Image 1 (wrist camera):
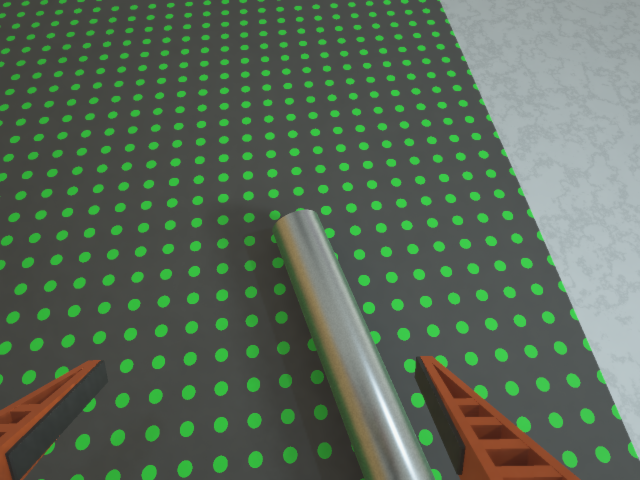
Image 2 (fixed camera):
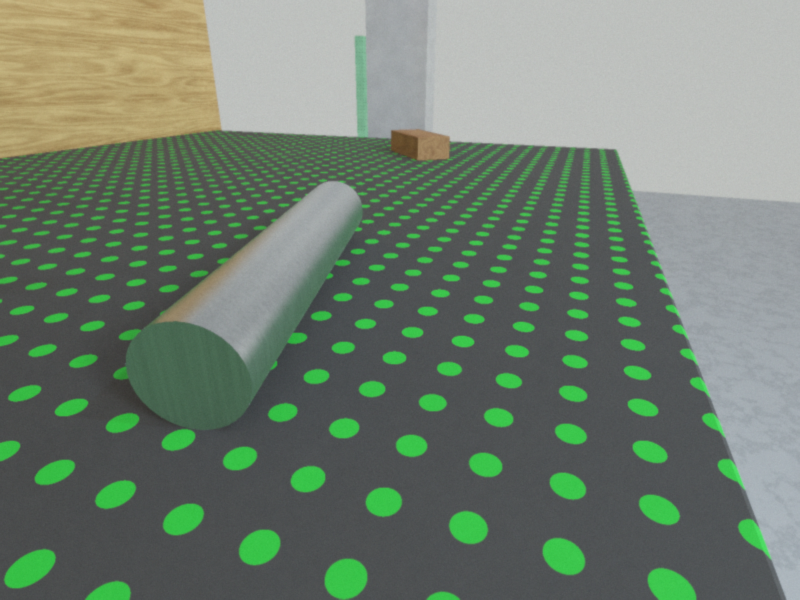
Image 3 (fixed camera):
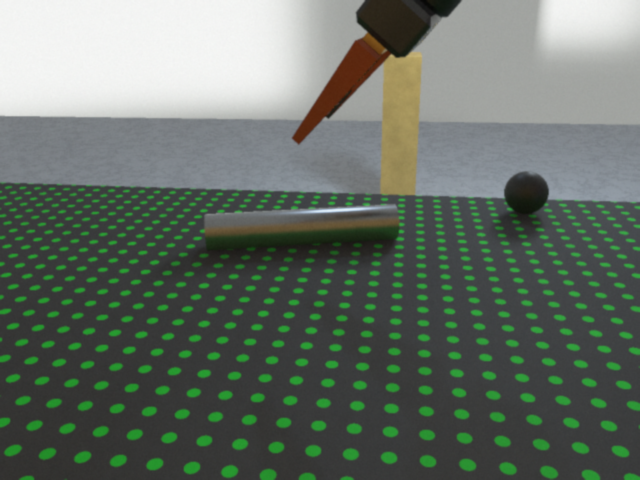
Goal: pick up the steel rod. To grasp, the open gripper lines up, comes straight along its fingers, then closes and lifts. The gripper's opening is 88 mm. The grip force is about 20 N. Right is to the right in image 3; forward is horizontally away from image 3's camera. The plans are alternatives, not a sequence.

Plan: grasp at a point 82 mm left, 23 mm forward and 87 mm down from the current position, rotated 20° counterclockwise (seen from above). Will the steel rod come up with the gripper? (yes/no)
no

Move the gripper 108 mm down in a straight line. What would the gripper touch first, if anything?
The steel rod

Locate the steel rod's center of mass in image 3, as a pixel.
(302, 226)

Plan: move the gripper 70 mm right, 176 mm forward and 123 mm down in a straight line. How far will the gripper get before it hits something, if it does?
About 204 mm

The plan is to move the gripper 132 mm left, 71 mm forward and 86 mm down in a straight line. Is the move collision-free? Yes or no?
Yes
